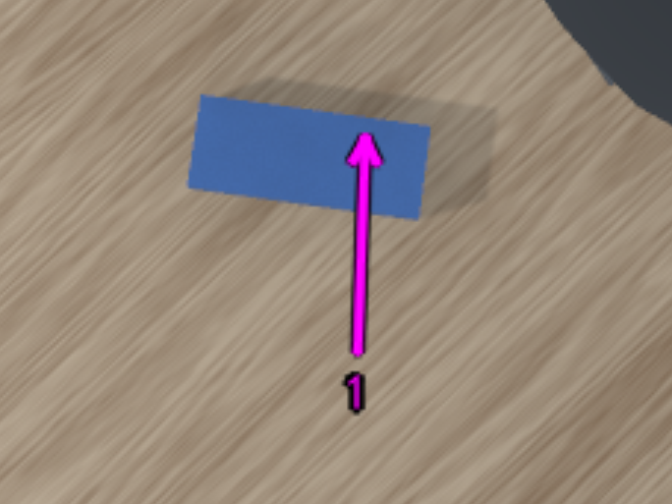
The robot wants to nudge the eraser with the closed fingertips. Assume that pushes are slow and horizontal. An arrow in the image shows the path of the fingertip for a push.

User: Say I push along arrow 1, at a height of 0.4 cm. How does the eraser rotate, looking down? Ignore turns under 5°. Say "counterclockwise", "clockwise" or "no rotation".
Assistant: counterclockwise
